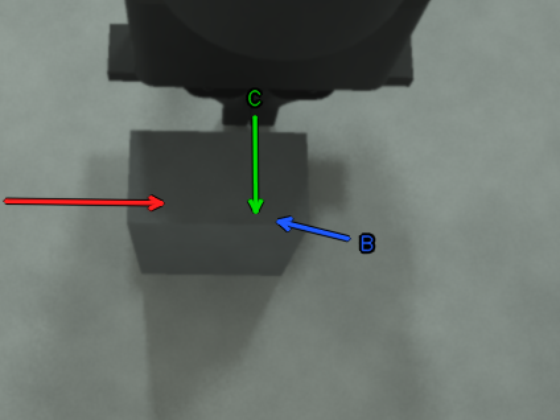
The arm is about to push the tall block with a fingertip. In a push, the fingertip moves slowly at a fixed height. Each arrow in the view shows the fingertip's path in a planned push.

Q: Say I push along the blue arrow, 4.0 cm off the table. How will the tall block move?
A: It slides along with almost no turn.
